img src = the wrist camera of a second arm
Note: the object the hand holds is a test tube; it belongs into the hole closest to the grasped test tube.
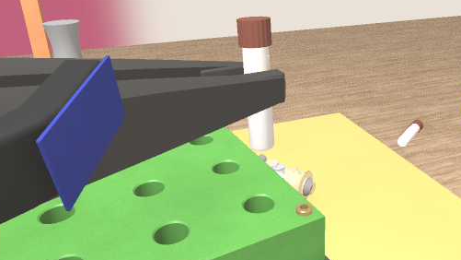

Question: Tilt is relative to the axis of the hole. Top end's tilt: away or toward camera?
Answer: away
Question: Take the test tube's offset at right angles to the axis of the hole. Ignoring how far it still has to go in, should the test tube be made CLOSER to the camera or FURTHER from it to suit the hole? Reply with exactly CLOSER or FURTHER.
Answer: CLOSER
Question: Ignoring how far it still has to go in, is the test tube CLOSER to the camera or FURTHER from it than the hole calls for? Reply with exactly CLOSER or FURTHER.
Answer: FURTHER
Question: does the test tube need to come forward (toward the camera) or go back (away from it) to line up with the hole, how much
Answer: forward, 3.6 mm
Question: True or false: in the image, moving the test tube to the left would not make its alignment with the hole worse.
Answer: True
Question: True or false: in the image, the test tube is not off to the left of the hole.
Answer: True
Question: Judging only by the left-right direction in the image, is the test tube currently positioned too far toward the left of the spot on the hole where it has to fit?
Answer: No
